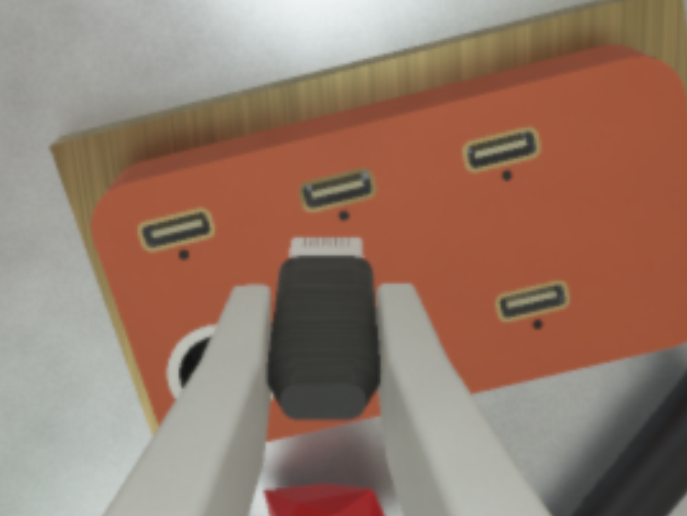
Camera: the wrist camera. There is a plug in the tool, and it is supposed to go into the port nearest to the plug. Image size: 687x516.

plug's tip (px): [326, 247]
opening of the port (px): [337, 190]
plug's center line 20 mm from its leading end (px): [325, 304]
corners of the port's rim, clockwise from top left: [301, 187], [367, 170], [373, 193], [307, 209]
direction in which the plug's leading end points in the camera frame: [-0.01, -0.39, 0.92]
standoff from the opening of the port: 17.1 mm
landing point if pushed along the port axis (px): [326, 216]
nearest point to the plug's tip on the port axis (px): [339, 218]
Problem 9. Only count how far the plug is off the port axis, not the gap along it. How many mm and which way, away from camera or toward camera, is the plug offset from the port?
5.1 mm away from the camera.
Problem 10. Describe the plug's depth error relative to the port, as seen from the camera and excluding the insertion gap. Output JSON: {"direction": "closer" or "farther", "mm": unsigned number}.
{"direction": "farther", "mm": 5.1}
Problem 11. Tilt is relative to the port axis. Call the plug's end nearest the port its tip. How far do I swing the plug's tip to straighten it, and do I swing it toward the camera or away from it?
6°, away from the camera
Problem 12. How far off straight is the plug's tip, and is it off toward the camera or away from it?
6°, toward the camera
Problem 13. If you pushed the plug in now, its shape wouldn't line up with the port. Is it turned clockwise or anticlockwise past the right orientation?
It's turned clockwise past it.
